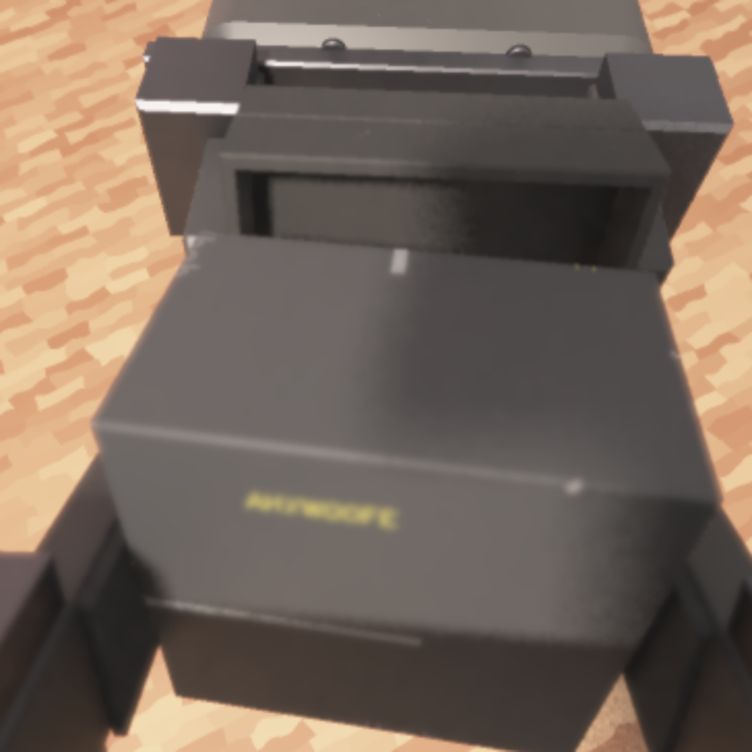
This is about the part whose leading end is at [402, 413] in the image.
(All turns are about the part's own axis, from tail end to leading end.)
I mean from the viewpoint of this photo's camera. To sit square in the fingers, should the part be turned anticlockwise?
Yes

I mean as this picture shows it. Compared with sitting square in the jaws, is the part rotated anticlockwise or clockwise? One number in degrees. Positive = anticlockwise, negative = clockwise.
-3

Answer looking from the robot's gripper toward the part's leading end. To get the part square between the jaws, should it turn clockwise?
No
